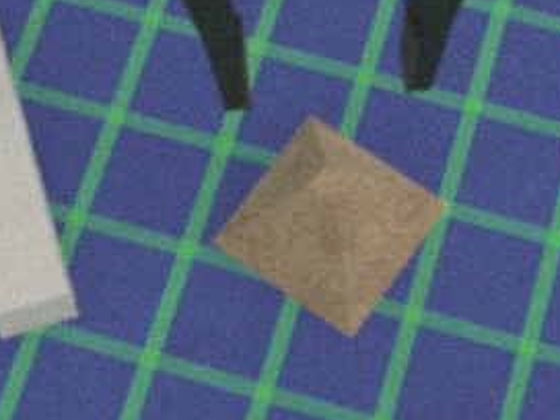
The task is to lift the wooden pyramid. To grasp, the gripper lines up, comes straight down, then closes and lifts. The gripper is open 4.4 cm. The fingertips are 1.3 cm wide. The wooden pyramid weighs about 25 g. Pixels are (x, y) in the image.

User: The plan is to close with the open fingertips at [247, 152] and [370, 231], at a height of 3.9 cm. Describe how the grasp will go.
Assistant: The fingers miss it, and close on air.
